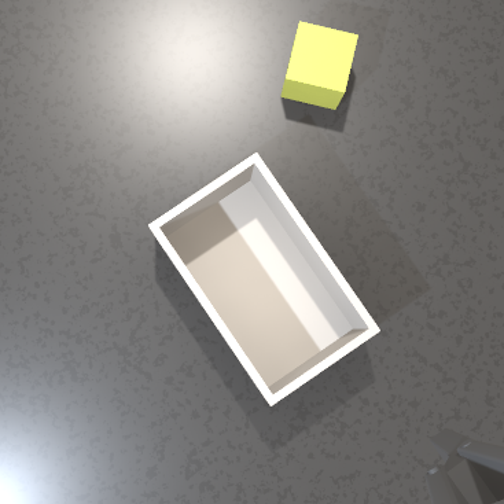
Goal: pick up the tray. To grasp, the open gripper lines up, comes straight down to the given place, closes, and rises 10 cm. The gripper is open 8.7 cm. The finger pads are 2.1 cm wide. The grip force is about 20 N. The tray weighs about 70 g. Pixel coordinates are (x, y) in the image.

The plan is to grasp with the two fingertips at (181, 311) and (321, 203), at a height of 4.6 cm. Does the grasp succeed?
No.
